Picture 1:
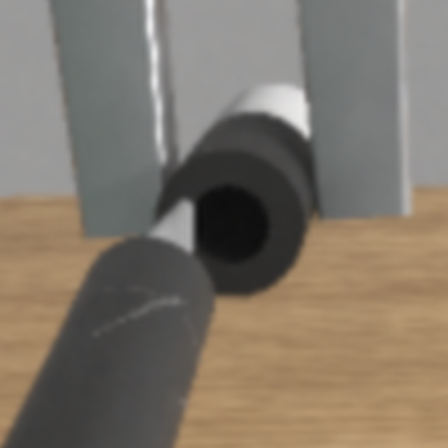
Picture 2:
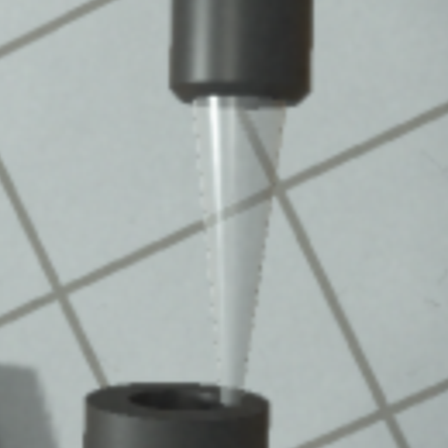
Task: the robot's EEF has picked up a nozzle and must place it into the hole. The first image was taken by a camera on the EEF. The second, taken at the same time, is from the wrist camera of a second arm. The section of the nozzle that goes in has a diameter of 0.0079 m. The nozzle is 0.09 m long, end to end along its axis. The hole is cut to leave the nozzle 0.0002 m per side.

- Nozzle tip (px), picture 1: [184, 207]
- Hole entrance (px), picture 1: [229, 224]
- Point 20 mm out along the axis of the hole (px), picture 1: [204, 269]
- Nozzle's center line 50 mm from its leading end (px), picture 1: [103, 412]
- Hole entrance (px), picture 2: [177, 400]
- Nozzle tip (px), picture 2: [231, 404]
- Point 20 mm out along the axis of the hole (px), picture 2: [184, 160]
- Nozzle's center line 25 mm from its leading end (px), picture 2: [239, 101]
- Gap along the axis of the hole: 0.2 mm
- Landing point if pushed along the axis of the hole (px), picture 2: [231, 407]
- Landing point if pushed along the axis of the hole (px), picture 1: [184, 207]
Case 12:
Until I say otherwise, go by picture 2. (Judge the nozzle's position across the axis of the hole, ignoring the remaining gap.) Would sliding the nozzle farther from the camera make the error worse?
No
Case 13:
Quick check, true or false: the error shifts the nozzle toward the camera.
True
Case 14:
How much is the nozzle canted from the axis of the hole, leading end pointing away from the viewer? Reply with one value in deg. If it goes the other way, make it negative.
-7.0
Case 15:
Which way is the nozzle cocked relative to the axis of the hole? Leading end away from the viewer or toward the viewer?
Toward
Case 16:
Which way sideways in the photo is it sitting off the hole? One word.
right
